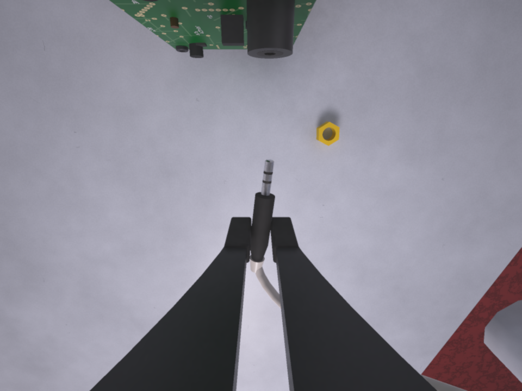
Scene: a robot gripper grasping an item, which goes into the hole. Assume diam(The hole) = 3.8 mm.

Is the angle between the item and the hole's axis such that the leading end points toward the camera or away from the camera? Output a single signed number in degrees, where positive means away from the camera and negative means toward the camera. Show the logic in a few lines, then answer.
Leading end at (269, 160)
30 mm back along its center line: (260, 231)
If it were straight, that would be at (268, 231)
The difference has a component of 0.3 px toward the camera
At about 1.19 px/mm, that's 0.3 / 1.19 = 0.3 mm
Its back end leans asin(0.3 / 30) = 1° that way, so its leading end points away from the camera
Answer: 1
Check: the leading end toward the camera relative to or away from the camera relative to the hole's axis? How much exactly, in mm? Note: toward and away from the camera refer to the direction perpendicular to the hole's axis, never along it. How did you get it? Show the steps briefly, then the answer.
Leading end at (269, 160), hole at (269, 53)
Gap along the axis ≈ 34.6 mm
Pushed straight in, it lands at (271, 53)
Its miss has a component of 0.4 px toward the camera
Scale that way ≈ 0.73 px/mm
Offset = 0.4 / 0.73 = 0.5 mm
Answer: Toward, 0.5 mm
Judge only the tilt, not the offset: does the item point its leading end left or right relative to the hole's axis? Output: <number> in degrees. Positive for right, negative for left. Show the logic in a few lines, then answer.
Leading end at (269, 160)
30 mm back along its center line: (260, 231)
If it were straight, that would be at (268, 231)
The difference has a component of 8.2 px left
At about 2.42 px/mm, that's 8.2 / 2.42 = 3.4 mm
Its back end leans asin(3.4 / 30) = 7° that way, so its leading end points right
Answer: 7
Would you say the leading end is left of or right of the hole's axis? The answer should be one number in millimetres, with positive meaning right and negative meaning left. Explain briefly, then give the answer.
Leading end at (269, 160), hole at (269, 53)
Gap along the axis ≈ 34.6 mm
Pushed straight in, it lands at (271, 53)
Its miss has a component of 1.4 px right
Scale that way ≈ 3.11 px/mm
Offset = 1.4 / 3.11 = 0.5 mm
Answer: 0.5
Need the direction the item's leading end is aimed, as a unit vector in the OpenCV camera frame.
[0.11, -0.94, -0.33]
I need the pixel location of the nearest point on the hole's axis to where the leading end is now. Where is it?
(268, 159)
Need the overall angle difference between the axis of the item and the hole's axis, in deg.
6 degrees
